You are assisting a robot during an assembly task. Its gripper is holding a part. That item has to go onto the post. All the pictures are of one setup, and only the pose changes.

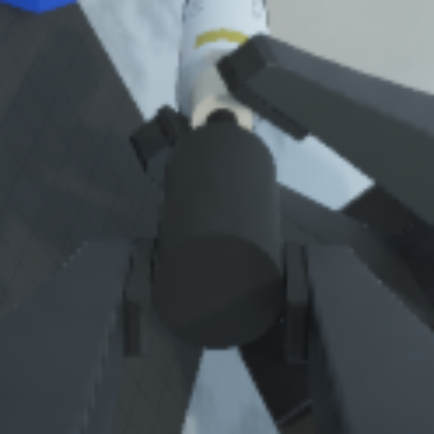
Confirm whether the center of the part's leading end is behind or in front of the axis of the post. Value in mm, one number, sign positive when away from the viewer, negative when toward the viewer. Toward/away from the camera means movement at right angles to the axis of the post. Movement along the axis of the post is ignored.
0

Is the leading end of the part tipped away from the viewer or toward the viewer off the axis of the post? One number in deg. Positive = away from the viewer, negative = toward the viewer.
0.0

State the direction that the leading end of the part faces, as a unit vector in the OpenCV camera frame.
[-0.01, -0.49, 0.87]

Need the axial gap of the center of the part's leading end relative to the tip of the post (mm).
10 mm

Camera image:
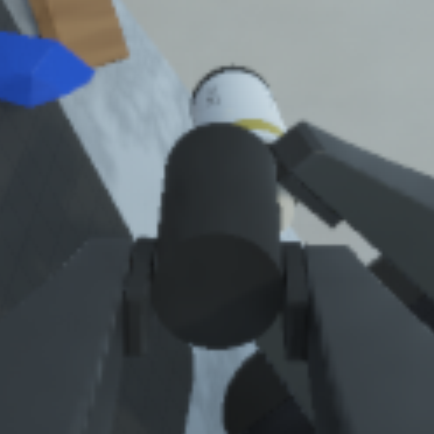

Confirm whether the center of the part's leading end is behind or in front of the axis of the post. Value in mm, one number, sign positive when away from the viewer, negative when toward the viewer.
-12

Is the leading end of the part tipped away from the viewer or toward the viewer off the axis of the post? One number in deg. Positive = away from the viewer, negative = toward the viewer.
-2.6

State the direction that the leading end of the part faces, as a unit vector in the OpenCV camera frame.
[-0.01, -0.49, 0.87]

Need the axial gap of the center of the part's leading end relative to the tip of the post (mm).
5 mm

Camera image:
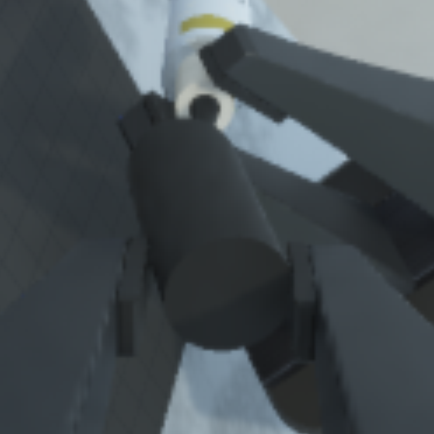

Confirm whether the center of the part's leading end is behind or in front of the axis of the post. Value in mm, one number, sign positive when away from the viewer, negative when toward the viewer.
-4

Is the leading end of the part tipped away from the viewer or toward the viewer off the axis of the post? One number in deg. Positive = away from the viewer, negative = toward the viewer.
1.1

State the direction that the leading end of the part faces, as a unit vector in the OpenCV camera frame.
[-0.20, -0.51, 0.83]

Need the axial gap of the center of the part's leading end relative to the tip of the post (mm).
22 mm

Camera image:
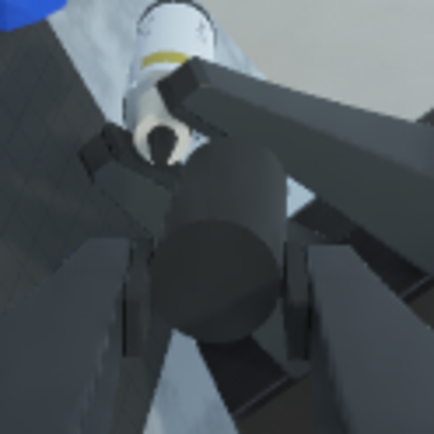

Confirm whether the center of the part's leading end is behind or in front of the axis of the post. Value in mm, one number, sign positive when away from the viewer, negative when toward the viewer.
-8

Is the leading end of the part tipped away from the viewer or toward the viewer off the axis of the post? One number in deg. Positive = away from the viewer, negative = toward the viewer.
5.8

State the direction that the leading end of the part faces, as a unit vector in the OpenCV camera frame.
[0.05, -0.39, 0.92]

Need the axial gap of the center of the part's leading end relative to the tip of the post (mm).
26 mm
